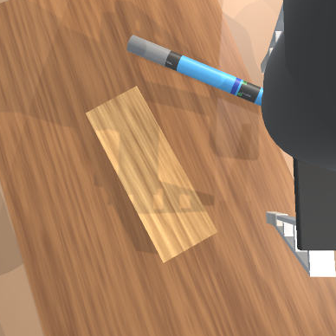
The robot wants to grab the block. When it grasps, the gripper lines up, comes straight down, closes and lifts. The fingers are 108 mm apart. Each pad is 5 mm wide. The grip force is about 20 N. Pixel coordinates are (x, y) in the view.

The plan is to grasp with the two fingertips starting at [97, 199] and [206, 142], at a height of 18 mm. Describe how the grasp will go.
It's held firmly, and lifts cleanly.
